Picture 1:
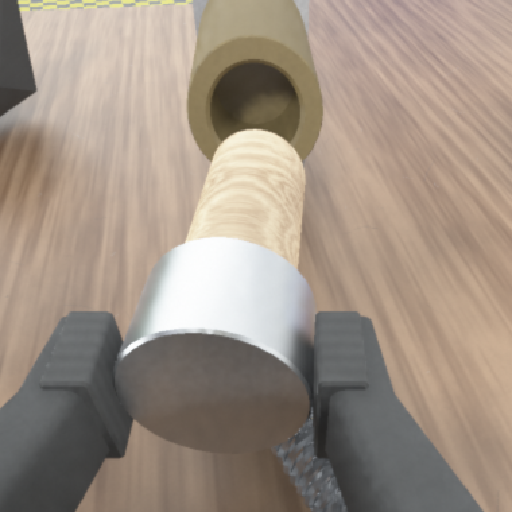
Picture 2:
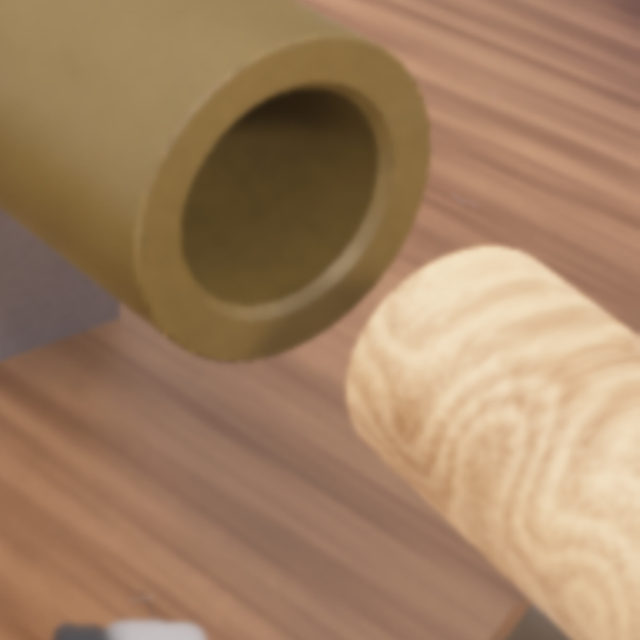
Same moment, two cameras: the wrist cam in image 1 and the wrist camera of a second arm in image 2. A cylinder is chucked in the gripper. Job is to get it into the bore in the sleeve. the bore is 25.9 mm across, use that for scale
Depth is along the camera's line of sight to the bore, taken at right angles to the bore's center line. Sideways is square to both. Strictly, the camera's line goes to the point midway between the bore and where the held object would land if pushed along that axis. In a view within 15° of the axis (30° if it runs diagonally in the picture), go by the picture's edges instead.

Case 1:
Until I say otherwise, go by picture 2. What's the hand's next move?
Swing the cylinder's rear end 5° up in the image and 5° away from the camera, pivoting on its tip. Shift the cylinder 3.5 mm up in the image and 3.6 mm towards the camera. Then push it straight in.
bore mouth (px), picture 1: (255, 116)
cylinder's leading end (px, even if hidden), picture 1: (258, 174)
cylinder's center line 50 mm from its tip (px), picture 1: (233, 300)
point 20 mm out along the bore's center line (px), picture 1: (256, 148)
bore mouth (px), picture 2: (288, 203)
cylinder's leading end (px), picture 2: (444, 346)
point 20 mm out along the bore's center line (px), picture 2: (417, 287)
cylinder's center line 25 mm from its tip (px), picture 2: (610, 487)
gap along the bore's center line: 23.9 mm
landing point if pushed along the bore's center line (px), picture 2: (289, 242)
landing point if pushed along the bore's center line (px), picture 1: (257, 134)
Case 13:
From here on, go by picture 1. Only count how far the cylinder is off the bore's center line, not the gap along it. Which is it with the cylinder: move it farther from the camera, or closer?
Move it closer to the camera, 5.0 mm.
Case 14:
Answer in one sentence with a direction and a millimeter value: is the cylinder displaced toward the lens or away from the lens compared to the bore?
It is displaced 5.0 mm away from the lens.
